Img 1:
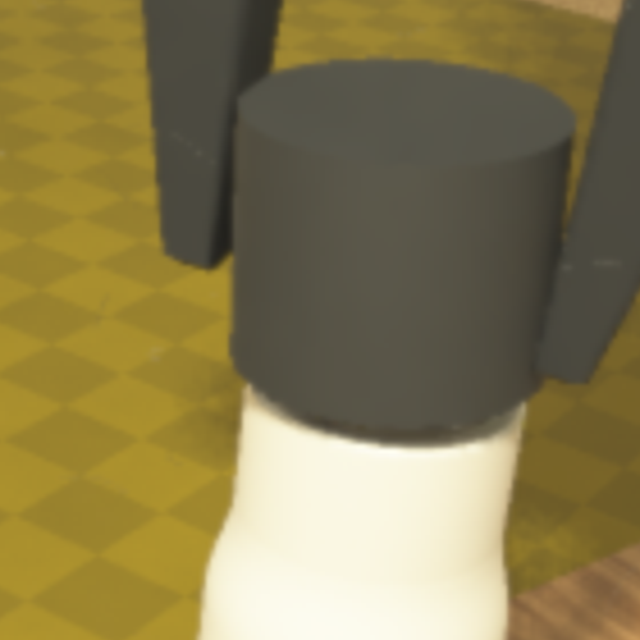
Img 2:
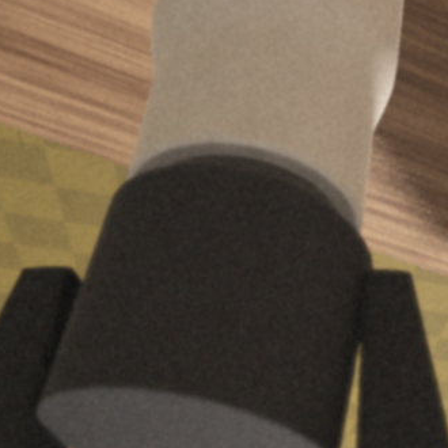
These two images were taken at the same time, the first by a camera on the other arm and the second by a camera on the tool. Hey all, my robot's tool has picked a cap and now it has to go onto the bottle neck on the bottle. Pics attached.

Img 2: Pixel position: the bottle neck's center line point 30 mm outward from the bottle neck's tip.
(208, 413)

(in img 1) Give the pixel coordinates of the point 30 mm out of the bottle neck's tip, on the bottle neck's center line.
(420, 145)

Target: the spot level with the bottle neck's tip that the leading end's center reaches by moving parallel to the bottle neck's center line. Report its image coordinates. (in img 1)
(382, 387)

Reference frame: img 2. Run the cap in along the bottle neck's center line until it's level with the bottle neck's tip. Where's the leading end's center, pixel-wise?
(247, 224)

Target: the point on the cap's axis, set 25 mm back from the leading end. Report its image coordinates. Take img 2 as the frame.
(200, 410)

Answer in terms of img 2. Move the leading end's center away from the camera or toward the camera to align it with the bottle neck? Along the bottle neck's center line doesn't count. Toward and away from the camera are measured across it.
Toward

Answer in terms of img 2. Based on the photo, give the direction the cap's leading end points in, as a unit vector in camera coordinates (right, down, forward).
[0.14, -0.89, 0.44]

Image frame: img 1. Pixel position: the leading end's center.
(387, 357)

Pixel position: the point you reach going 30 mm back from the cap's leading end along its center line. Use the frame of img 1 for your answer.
(405, 111)

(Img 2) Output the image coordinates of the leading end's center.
(243, 248)

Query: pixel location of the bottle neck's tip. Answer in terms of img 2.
(245, 217)

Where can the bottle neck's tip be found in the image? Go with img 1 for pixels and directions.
(386, 382)

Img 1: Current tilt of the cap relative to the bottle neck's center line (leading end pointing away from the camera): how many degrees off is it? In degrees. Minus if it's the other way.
-0.8

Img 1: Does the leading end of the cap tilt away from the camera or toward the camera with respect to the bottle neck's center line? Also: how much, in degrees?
Toward, 0.8°

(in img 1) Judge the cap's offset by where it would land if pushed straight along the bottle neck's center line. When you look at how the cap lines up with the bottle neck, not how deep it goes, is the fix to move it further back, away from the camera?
Yes
